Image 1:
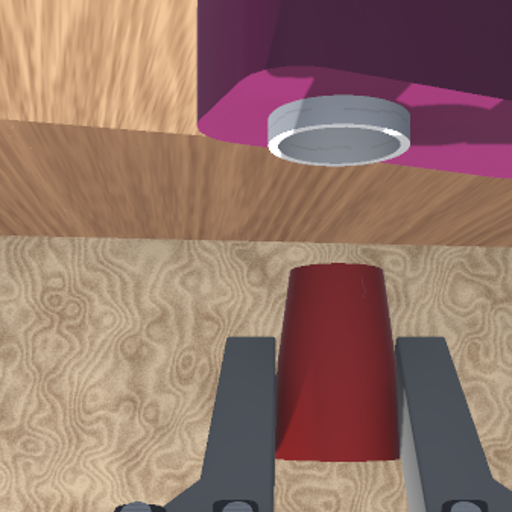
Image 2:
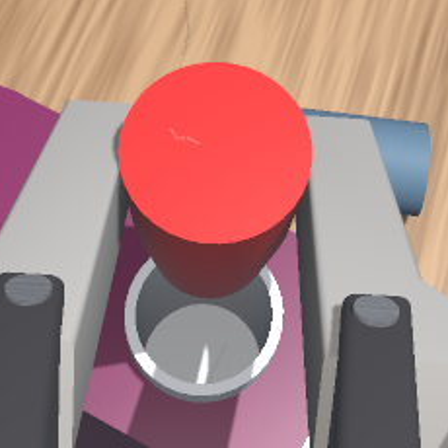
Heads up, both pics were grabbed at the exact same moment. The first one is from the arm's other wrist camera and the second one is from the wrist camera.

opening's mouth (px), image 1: [339, 146]
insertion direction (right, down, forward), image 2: [-0.06, 0.53, 0.84]
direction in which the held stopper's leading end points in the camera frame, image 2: [-0.07, 0.52, 0.85]
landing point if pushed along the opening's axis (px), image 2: [207, 283]
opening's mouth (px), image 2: [204, 312]
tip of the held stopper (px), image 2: [210, 239]
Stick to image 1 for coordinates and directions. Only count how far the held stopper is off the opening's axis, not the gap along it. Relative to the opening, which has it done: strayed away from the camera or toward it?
away
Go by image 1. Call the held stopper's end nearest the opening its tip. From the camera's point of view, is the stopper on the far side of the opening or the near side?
The far side
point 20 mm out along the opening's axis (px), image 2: [205, 277]
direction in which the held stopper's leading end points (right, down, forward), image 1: [0.00, -1.00, 0.06]
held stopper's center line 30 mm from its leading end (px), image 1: [336, 424]
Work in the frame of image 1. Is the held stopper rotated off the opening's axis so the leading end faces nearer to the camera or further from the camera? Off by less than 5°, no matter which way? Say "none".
none
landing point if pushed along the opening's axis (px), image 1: [336, 154]
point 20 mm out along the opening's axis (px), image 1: [339, 250]
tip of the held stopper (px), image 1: [336, 271]
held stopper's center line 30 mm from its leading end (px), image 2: [214, 167]
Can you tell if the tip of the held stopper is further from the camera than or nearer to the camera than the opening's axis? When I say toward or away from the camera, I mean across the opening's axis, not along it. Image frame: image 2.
further
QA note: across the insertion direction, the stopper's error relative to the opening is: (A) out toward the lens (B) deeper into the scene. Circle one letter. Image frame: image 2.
B
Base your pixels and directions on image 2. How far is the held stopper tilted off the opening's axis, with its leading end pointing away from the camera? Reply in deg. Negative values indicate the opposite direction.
1
